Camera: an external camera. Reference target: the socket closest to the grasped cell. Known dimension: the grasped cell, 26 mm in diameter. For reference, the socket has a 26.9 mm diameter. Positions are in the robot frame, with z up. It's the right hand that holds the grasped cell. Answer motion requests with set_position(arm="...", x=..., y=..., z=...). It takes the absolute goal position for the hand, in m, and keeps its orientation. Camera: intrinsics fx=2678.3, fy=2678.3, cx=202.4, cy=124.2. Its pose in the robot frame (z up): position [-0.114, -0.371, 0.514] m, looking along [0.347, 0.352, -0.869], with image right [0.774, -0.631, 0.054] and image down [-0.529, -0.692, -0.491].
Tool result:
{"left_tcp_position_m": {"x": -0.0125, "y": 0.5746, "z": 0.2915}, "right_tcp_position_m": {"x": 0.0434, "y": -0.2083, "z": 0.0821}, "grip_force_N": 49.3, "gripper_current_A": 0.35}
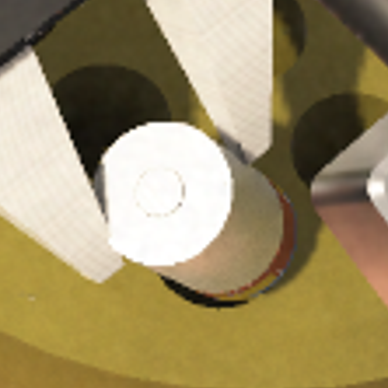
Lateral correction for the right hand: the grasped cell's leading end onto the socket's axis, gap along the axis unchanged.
set_position(arm="right", x=0.0430, y=-0.2051, z=0.0821)
